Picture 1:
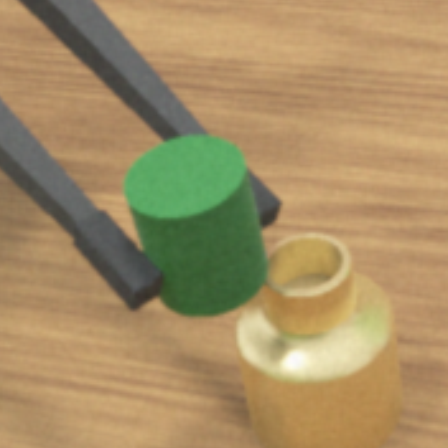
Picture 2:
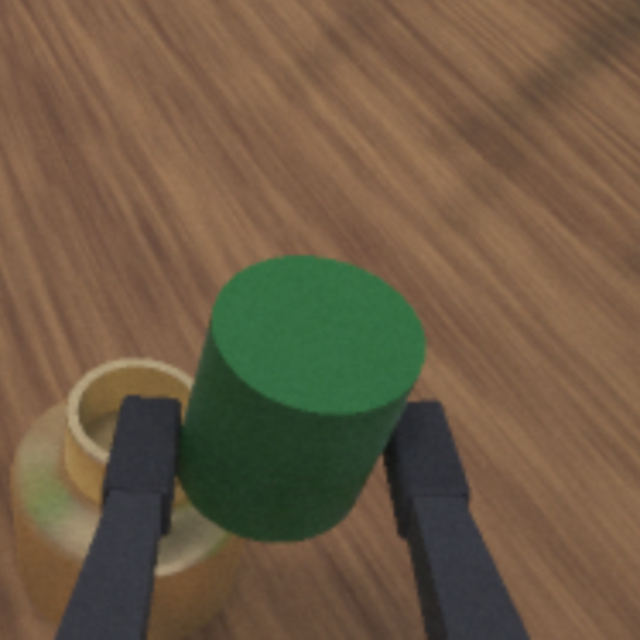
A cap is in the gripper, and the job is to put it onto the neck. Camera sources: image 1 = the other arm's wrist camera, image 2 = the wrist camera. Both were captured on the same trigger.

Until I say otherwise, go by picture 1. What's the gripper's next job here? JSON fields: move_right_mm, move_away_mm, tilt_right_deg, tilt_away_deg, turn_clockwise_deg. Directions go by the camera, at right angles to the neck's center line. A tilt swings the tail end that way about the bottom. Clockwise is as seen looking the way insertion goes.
{"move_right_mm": 20.2, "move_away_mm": 2.4, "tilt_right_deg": 2, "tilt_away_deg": 4, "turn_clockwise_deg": 0}
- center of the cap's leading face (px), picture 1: (212, 274)
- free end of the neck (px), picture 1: (305, 262)
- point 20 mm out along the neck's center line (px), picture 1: (294, 191)
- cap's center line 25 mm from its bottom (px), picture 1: (188, 188)
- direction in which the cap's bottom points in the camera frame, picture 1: [0.13, 0.81, 0.57]
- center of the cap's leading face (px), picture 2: (269, 466)
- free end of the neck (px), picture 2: (138, 411)
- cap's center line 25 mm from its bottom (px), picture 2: (312, 350)
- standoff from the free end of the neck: 3.7 mm
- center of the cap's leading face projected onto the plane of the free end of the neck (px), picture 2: (265, 481)
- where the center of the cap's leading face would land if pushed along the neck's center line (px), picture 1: (215, 287)
